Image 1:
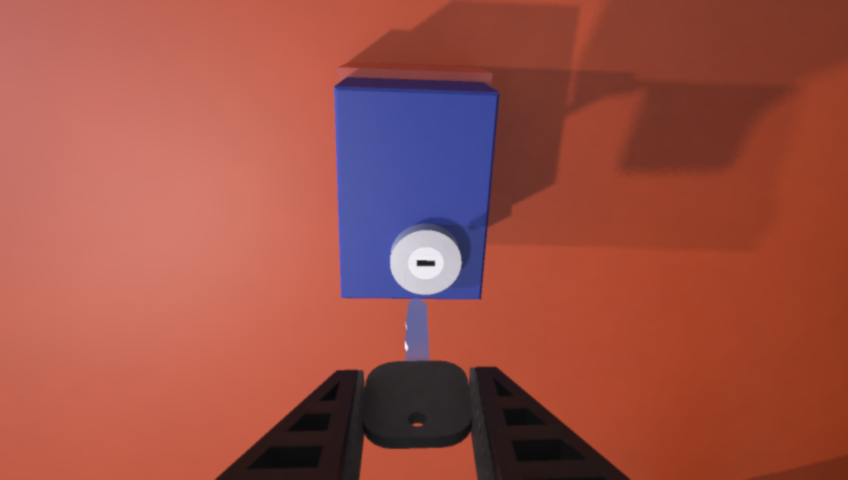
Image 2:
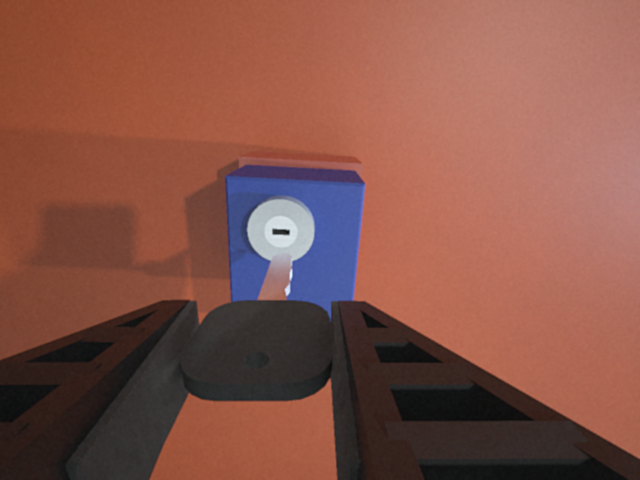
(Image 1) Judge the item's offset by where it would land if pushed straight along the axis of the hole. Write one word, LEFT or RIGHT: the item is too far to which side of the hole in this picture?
LEFT
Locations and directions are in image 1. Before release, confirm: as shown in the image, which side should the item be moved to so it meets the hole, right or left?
Right
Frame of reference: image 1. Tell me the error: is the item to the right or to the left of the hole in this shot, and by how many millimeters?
To the left, 4.1 millimeters
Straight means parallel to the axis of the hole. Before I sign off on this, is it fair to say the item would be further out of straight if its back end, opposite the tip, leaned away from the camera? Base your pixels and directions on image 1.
Yes
